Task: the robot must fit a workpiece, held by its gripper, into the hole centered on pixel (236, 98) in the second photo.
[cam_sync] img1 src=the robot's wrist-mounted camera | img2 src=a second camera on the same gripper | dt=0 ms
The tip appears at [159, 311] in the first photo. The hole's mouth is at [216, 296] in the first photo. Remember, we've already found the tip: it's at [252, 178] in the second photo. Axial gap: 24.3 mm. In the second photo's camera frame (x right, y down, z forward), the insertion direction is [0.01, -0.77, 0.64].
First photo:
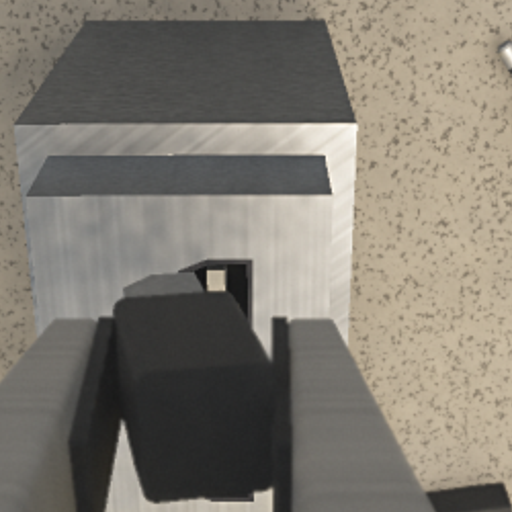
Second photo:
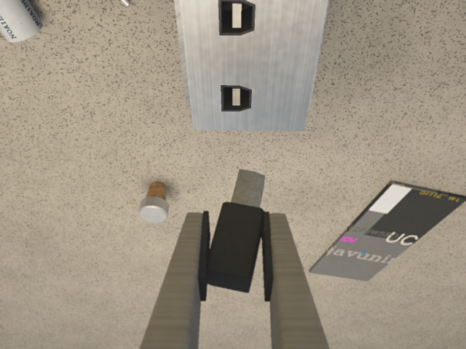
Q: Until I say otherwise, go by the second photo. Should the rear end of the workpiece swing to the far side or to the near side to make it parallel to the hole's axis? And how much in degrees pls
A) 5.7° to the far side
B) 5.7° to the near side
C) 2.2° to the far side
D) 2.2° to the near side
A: B
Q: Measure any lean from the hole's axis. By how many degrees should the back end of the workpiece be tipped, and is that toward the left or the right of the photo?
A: 11.6°, toward the right.
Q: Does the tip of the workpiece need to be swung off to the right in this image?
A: No.
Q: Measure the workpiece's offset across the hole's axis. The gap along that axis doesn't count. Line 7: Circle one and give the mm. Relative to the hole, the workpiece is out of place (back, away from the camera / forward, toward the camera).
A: Back, away from the camera, 9 mm
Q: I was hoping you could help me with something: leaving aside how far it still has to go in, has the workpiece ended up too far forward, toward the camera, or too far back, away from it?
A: back
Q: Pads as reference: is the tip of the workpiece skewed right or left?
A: right
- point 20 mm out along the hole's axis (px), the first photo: [210, 369]
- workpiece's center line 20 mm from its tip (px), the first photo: [188, 382]
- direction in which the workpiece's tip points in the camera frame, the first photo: [-0.21, -0.39, 0.90]
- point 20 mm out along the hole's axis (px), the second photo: [235, 145]
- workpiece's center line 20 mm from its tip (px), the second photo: [237, 241]
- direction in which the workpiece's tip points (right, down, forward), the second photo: [0.21, -0.81, 0.55]
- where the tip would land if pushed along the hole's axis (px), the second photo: [251, 121]
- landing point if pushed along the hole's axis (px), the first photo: [173, 228]
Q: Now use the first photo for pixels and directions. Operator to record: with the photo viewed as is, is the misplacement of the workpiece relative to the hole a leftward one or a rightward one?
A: Leftward
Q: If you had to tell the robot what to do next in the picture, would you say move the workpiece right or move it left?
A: I'd say move it right.
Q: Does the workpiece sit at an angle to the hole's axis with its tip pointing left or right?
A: left
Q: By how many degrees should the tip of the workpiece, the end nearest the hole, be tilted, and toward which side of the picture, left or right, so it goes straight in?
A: 10.6° to the right
